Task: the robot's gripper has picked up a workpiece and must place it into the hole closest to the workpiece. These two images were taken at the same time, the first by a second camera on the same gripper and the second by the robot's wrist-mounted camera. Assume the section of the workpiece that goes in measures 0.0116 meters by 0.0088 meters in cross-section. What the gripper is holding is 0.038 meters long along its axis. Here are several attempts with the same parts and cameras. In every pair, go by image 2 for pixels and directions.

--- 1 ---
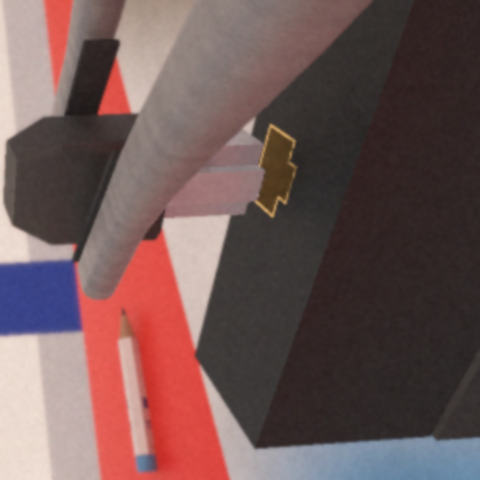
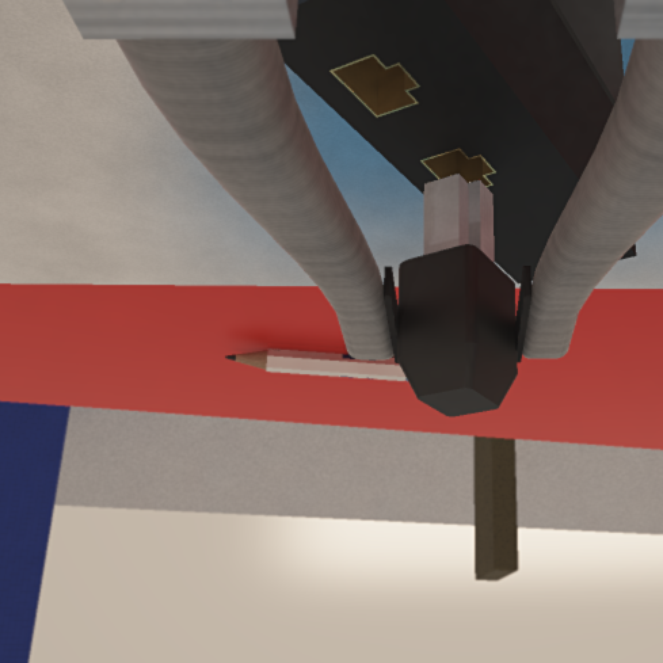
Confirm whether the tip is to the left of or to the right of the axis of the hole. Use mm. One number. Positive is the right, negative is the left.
0.0
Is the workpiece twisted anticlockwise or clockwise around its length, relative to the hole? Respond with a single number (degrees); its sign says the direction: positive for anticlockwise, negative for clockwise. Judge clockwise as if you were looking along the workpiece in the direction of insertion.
0
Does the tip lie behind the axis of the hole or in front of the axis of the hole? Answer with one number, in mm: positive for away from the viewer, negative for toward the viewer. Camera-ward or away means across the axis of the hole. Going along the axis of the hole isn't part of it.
0.0
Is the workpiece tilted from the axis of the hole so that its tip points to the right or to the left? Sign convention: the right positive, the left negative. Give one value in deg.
0
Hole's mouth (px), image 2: [457, 172]
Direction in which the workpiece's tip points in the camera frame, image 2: [-0.01, -0.92, 0.38]

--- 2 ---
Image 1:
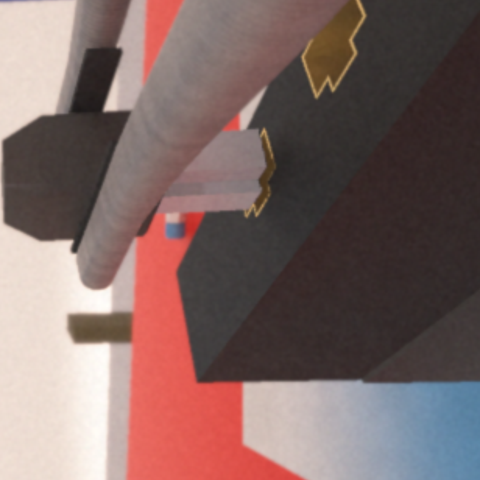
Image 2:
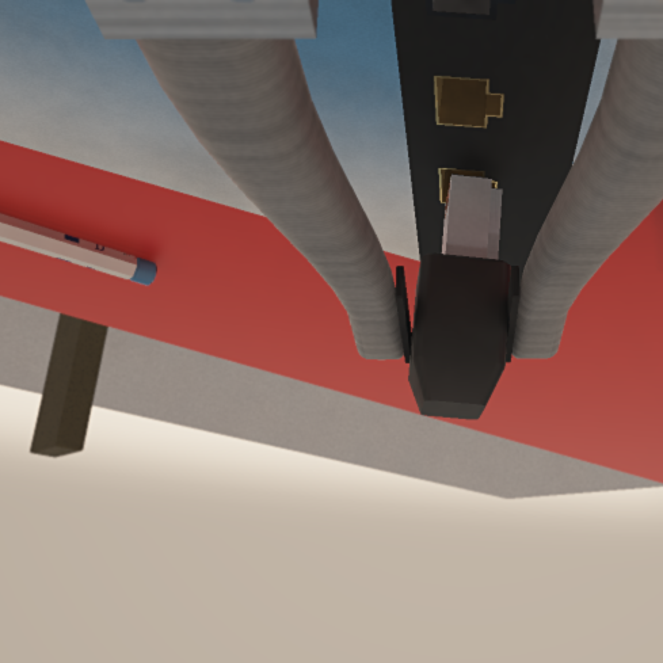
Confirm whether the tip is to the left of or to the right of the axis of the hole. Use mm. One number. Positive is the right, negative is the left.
1.1
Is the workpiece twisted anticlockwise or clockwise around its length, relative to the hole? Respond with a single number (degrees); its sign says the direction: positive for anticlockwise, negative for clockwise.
-6
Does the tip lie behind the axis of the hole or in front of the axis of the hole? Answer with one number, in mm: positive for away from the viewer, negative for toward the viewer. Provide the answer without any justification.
-2.8
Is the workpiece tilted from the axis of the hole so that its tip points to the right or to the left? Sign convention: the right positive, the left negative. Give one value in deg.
-1
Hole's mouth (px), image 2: [461, 187]
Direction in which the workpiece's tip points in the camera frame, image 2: [0.06, -0.96, 0.28]
